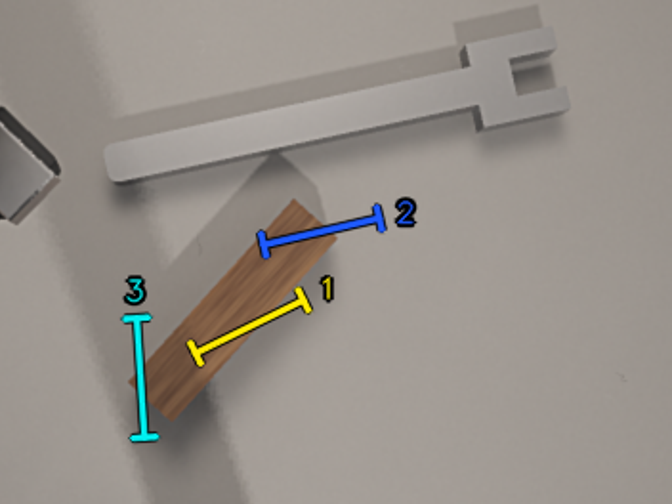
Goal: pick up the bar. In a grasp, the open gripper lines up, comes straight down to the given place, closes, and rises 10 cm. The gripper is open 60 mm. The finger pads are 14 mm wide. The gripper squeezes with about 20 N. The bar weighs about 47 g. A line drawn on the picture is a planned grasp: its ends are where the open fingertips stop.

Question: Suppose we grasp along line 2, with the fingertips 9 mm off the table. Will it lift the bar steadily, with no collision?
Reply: No.
